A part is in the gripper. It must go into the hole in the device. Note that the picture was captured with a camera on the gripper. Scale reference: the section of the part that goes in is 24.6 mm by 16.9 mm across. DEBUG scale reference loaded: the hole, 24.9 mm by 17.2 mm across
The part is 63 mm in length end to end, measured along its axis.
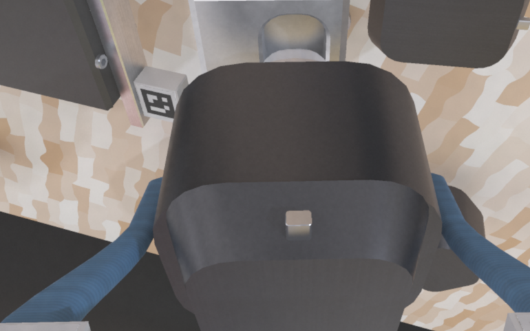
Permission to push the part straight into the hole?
Yes. It's lined up and straight, so guide it straight in.

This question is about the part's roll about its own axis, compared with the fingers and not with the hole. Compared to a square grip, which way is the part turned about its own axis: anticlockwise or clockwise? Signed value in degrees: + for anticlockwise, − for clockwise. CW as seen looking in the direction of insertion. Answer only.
0

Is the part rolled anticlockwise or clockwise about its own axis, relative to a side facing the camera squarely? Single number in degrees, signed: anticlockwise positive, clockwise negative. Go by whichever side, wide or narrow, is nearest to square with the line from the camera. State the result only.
0

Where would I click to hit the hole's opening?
[294, 55]

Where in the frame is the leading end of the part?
[295, 85]

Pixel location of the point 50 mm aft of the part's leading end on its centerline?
[298, 257]

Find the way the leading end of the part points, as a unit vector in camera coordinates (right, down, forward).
[-0.03, -0.76, 0.65]

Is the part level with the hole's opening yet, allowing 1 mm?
No

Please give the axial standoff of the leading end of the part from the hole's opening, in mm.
12.1 mm

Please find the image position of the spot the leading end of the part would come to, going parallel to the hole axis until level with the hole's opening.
[294, 56]
